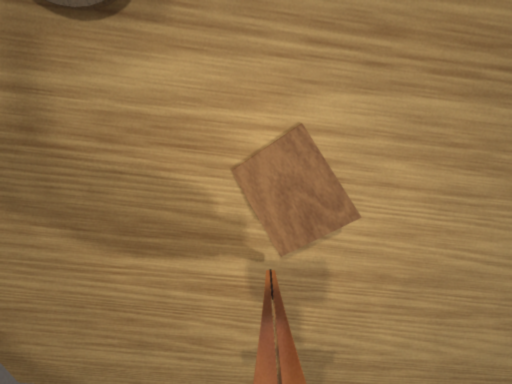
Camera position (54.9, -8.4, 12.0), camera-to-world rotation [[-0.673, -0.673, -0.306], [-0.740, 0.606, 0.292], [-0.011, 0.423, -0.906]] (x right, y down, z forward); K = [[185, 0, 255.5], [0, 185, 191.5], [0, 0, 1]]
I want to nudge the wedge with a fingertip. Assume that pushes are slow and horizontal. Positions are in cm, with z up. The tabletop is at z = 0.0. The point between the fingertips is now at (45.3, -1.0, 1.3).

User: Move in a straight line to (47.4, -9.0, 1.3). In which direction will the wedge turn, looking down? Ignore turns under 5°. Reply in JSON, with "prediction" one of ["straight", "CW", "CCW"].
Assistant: {"prediction": "CCW"}
